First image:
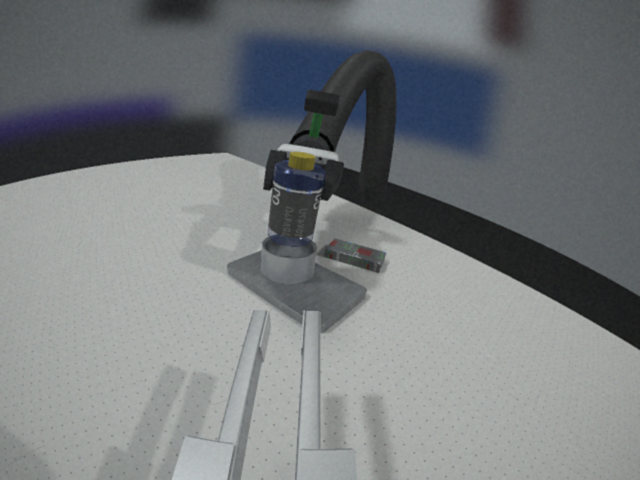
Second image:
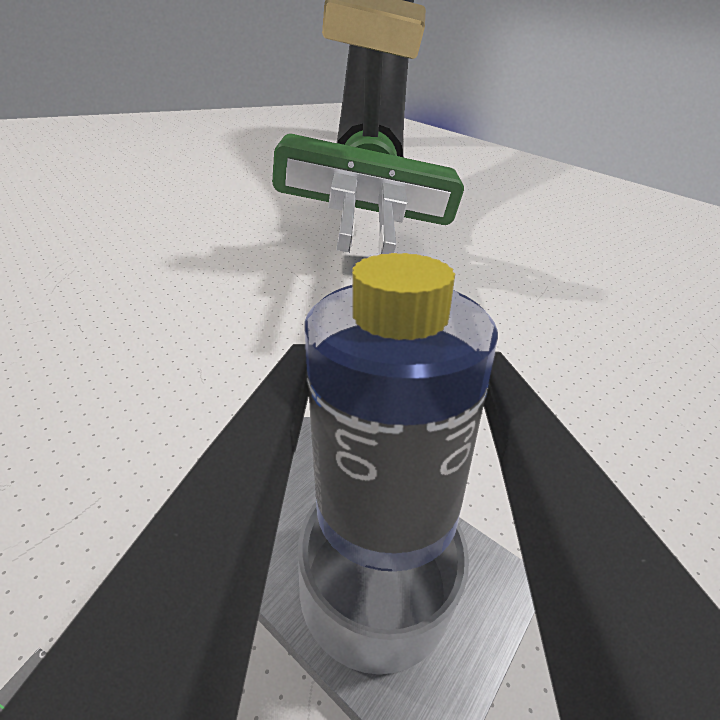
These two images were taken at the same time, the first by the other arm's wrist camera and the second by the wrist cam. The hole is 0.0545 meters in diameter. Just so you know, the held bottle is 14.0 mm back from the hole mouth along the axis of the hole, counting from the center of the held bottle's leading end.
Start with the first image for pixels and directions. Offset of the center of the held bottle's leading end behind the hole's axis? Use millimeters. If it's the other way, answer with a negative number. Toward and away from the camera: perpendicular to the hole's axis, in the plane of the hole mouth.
-6
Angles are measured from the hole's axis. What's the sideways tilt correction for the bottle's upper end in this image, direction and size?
Left, 3°
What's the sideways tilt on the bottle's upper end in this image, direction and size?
Right, 3°
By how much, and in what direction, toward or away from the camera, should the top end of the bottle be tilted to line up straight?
5° away from the camera
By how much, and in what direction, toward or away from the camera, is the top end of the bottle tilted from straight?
5° toward the camera
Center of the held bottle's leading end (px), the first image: (290, 235)
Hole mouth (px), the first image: (289, 244)
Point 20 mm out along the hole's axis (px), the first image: (290, 228)
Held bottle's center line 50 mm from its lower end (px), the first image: (296, 192)
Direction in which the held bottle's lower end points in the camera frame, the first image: [-0.18, 0.86, 0.48]
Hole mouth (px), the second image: (383, 544)
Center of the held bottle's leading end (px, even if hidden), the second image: (386, 508)
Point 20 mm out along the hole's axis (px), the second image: (389, 513)
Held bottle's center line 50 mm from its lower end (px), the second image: (394, 396)
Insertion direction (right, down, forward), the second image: [-0.07, 0.78, 0.62]
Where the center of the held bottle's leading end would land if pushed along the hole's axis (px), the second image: (382, 529)
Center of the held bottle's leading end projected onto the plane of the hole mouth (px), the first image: (289, 247)
